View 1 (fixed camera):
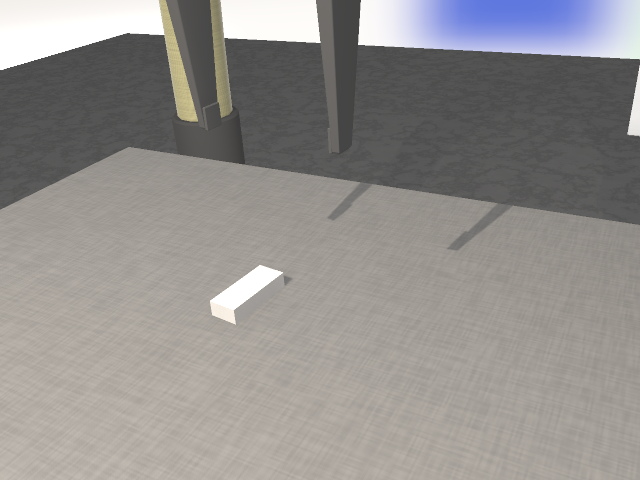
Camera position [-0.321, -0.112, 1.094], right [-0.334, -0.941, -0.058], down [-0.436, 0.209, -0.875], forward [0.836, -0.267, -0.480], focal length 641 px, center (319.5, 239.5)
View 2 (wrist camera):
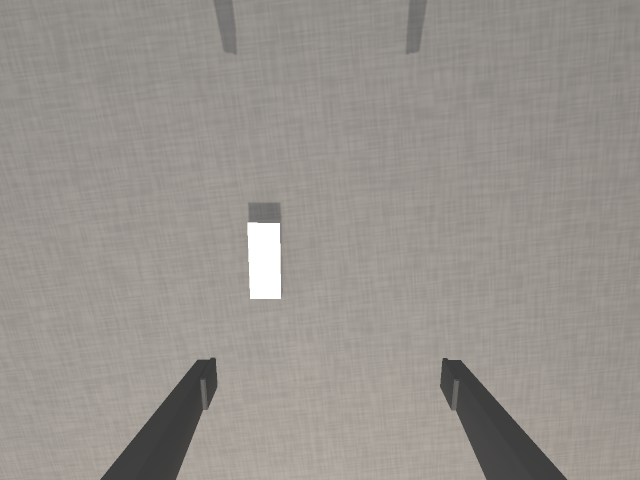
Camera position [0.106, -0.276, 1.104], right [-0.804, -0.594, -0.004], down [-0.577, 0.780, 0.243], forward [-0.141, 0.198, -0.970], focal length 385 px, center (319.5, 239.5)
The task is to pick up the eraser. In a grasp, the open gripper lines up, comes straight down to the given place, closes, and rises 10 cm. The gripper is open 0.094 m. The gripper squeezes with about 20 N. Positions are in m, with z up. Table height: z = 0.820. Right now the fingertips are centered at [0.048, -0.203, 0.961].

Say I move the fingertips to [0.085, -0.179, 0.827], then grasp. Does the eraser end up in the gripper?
Yes.

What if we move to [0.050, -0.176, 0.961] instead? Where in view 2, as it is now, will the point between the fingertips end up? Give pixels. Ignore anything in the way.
[286, 414]

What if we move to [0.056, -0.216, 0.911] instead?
[329, 293]

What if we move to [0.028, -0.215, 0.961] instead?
[383, 377]

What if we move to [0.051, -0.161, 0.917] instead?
[277, 378]
